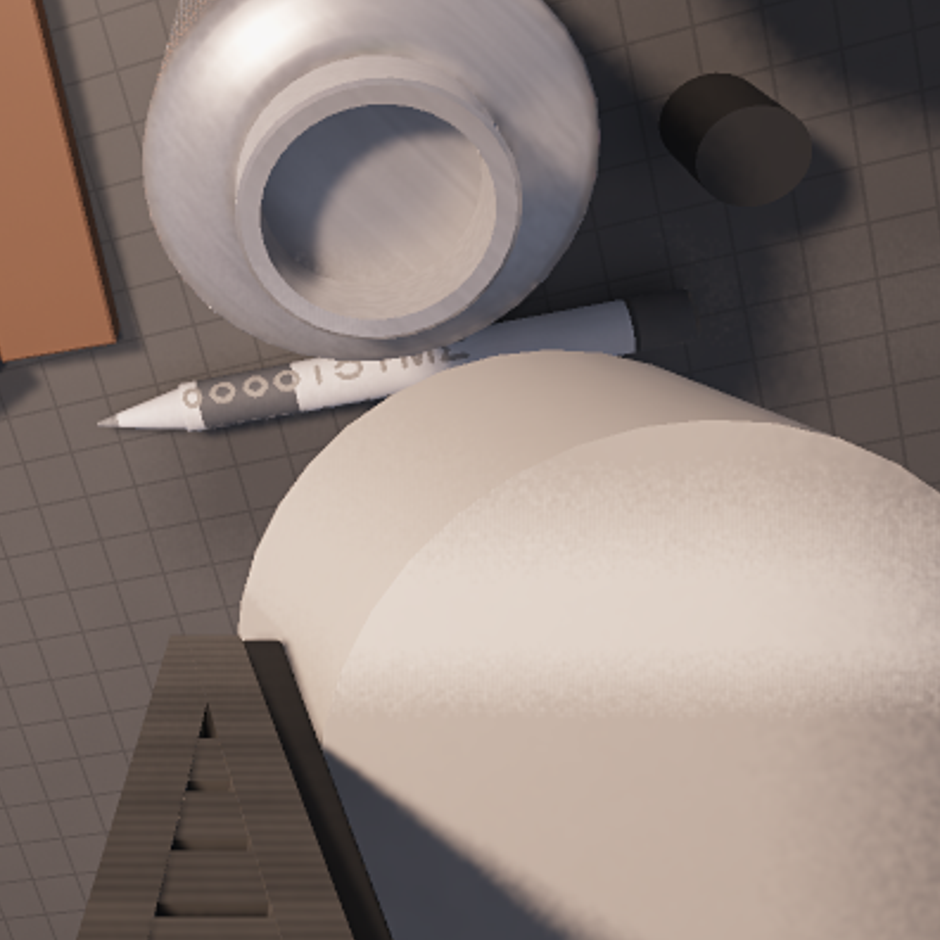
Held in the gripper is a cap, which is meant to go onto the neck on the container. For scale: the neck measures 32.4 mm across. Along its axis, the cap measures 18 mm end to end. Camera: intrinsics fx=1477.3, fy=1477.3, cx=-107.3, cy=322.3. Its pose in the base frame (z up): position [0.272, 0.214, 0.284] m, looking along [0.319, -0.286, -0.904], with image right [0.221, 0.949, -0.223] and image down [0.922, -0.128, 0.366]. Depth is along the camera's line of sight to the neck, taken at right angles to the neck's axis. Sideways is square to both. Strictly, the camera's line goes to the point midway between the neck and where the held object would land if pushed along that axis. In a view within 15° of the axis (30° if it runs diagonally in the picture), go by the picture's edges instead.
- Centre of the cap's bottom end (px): (532, 640)
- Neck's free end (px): (375, 214)
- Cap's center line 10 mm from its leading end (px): (610, 710)
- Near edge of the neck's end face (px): (342, 90)
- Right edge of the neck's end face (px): (514, 178)
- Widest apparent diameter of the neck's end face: 277 px
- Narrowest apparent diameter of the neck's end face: 249 px
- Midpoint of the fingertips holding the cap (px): (607, 666)
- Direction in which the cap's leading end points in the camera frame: [0.00, -0.17, 0.99]
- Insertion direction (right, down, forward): [0.22, -0.37, 0.90]
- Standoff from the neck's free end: 91.4 mm
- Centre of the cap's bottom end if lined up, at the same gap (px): (482, 657)
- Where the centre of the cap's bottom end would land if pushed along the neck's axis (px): (401, 202)
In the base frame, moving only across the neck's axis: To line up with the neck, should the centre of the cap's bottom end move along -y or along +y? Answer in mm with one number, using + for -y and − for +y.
2.9
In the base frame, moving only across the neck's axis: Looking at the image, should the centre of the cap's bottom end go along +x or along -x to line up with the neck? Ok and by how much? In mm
1.0 mm +x
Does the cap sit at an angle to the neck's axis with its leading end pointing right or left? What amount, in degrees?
16 degrees left
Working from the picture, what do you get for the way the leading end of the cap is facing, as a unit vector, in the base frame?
[0.16, -0.26, -0.95]
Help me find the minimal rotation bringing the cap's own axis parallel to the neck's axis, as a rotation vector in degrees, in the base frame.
[15, 9, 0]
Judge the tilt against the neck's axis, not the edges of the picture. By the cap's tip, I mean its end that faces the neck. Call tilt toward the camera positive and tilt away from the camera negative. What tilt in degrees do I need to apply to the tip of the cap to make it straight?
+7°
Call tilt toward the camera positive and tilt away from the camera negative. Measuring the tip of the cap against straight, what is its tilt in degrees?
-7°
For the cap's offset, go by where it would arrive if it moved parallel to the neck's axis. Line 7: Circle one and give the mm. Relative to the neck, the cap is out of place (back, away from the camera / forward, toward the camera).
Forward, toward the camera, 0.6 mm
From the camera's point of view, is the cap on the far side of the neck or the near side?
The near side
